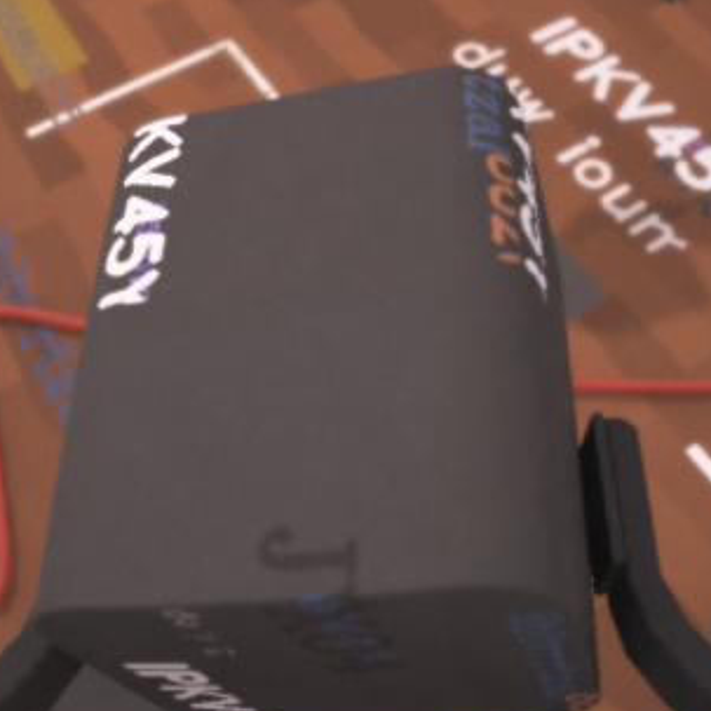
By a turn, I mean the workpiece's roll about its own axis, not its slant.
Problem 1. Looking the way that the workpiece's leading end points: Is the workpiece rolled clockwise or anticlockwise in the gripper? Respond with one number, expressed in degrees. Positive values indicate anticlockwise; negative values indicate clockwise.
16
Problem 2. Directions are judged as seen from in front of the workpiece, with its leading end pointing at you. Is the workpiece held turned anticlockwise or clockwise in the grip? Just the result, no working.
Clockwise
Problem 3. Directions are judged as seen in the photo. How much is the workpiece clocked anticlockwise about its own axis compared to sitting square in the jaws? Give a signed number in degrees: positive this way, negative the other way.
16
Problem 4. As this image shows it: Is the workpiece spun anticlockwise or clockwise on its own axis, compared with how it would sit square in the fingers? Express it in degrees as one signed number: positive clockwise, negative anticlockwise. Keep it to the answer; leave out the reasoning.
-16
